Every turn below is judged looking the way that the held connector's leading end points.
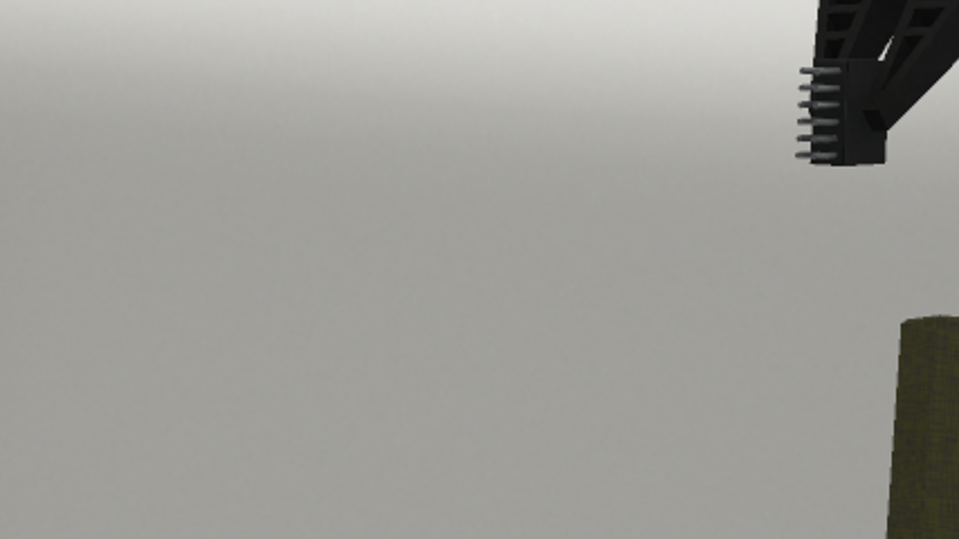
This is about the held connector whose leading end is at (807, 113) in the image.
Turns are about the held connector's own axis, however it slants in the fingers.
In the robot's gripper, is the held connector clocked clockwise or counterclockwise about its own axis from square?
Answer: Counterclockwise

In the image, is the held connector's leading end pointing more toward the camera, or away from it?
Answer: Toward
